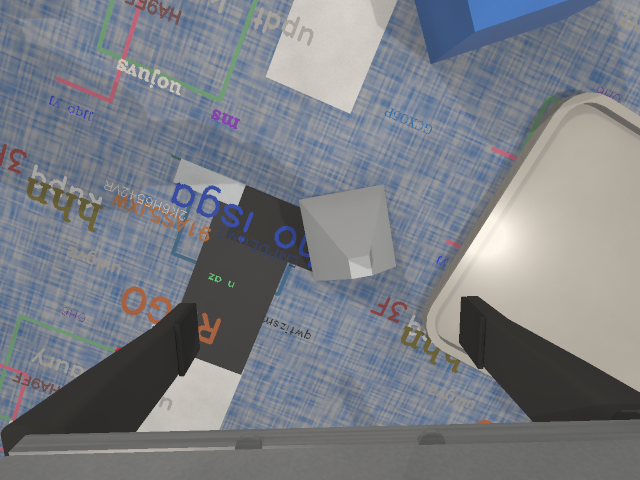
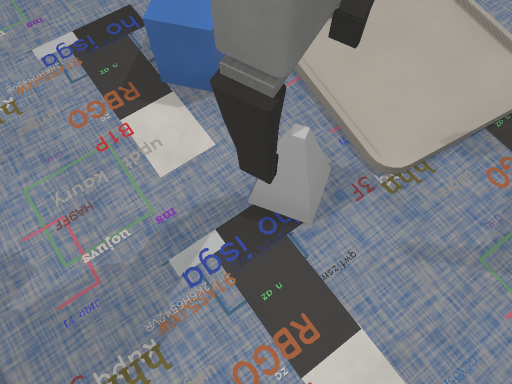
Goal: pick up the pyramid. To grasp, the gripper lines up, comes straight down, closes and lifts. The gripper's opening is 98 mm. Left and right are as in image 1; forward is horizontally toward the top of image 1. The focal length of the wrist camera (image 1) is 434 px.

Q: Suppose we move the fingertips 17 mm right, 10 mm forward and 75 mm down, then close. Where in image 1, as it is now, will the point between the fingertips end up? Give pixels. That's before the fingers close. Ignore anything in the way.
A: (357, 249)

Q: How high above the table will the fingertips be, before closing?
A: 71 mm

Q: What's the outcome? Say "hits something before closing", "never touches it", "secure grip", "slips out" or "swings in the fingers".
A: secure grip
